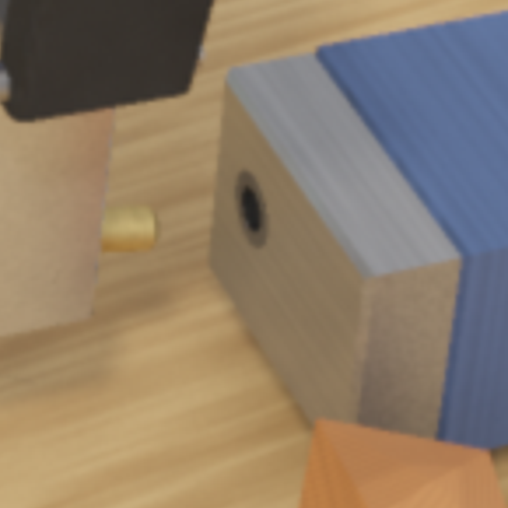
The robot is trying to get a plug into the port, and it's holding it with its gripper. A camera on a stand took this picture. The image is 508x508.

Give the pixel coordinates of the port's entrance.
x=251, y=209
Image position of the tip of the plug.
x=154, y=227
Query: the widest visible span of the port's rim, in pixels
48 px
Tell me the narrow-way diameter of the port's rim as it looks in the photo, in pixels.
17 px
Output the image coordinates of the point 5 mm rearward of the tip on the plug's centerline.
x=114, y=229
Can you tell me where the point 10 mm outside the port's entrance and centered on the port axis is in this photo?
x=176, y=224
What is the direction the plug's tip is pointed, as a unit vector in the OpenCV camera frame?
[0.91, -0.04, 0.41]
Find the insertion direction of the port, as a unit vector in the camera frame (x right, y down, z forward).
[0.88, -0.18, 0.44]
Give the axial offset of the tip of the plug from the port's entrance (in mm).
16.5 mm
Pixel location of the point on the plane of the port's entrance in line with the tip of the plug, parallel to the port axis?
x=281, y=201
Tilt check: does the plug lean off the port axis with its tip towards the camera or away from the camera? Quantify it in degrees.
towards, 2°
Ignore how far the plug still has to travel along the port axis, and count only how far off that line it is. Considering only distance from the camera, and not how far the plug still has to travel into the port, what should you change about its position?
Move it farther from the camera
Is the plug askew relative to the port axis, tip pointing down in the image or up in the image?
down
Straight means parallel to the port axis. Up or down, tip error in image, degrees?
Down 8°
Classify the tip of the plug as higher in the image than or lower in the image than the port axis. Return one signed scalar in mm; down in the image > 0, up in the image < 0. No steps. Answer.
-0.3
